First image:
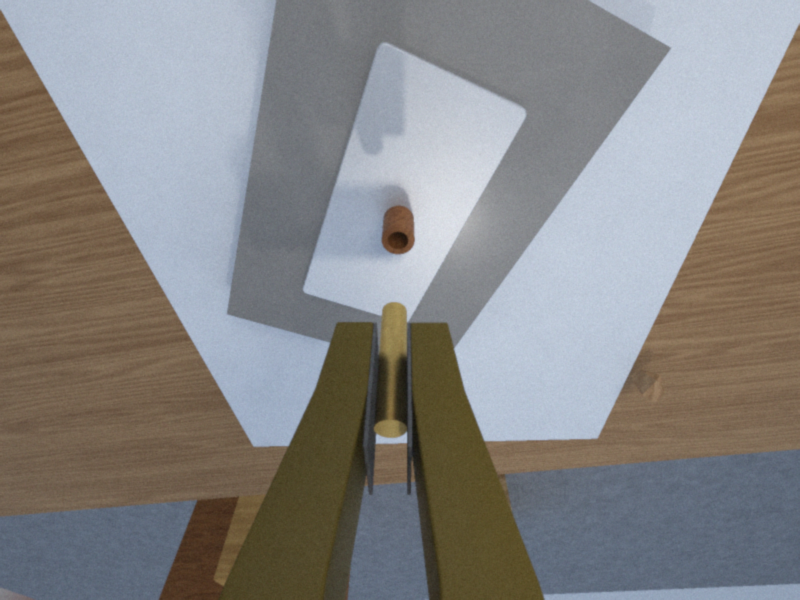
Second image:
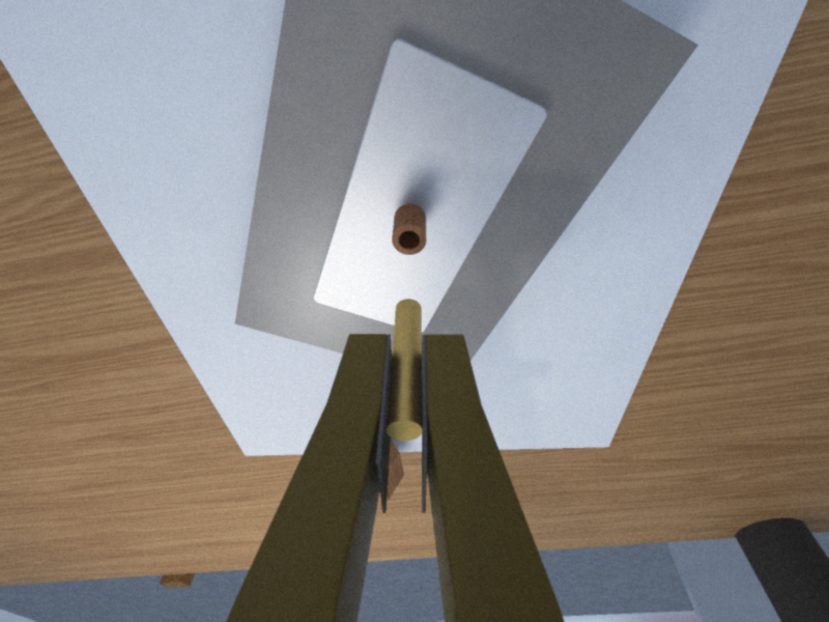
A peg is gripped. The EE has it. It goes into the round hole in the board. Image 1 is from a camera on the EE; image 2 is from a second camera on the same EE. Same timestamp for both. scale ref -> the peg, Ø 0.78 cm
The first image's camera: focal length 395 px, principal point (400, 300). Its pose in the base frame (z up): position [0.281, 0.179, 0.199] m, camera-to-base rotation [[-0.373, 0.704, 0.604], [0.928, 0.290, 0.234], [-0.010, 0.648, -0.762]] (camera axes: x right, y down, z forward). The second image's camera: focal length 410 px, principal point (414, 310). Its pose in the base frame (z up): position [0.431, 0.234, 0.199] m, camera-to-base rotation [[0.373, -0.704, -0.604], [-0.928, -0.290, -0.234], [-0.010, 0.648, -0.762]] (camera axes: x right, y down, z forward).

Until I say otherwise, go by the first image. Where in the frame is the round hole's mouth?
(398, 240)
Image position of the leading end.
(394, 311)
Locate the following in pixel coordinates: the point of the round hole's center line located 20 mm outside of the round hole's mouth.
(397, 271)
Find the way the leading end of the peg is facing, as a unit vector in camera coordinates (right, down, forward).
[0.01, -0.65, 0.76]
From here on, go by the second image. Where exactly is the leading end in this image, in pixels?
(408, 308)
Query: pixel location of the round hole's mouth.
(409, 240)
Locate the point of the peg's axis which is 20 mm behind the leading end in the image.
(406, 359)
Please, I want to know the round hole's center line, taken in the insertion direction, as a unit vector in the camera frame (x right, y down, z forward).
[0.01, -0.65, 0.76]
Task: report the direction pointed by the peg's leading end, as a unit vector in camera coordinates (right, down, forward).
[0.01, -0.65, 0.76]
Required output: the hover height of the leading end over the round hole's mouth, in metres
0.040
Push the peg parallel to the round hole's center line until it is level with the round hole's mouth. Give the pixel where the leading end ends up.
(410, 238)
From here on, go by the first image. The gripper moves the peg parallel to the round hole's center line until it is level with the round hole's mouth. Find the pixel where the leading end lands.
(396, 242)
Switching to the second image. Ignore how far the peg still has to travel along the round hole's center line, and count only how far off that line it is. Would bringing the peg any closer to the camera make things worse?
Yes
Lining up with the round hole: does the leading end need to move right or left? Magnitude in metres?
0.001 m left
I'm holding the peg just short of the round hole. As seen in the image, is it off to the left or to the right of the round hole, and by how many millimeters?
To the right, 1 mm
